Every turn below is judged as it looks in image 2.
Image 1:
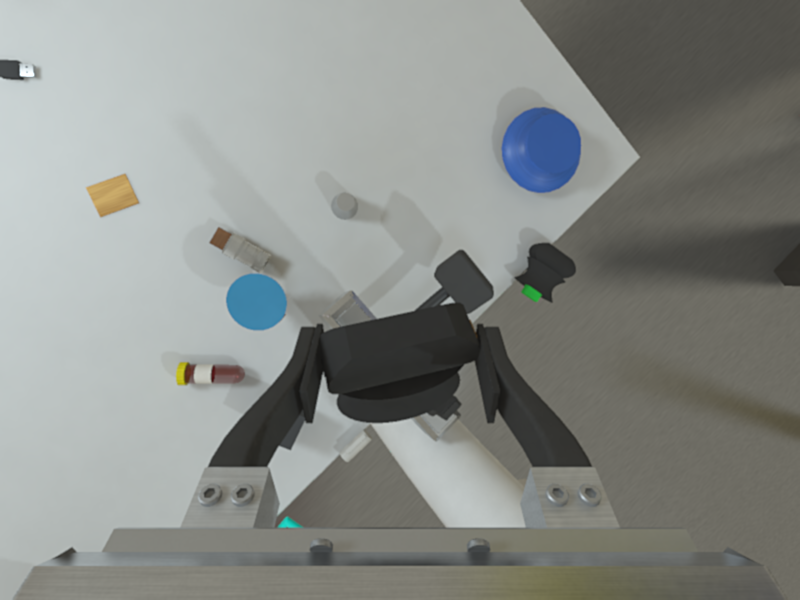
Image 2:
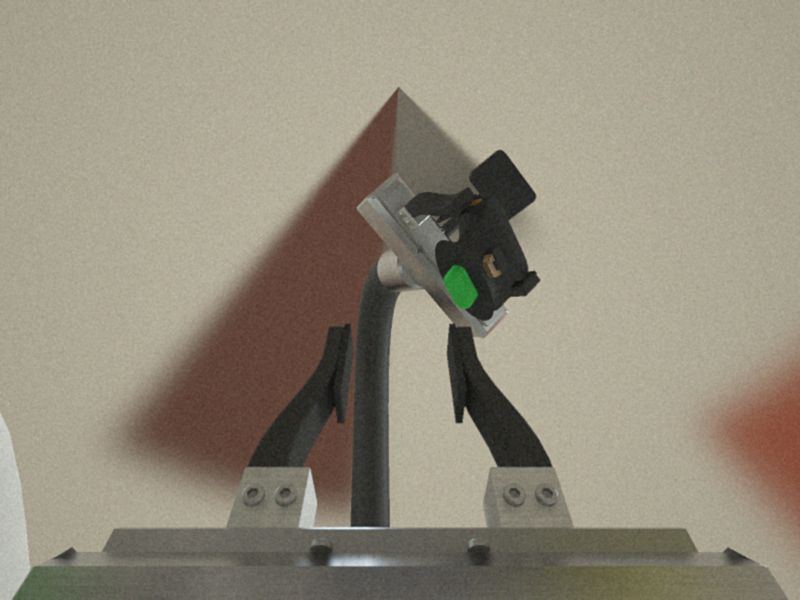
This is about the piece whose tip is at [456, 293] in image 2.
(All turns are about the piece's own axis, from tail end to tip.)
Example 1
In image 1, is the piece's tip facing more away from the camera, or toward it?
away
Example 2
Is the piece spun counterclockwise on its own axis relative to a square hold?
no
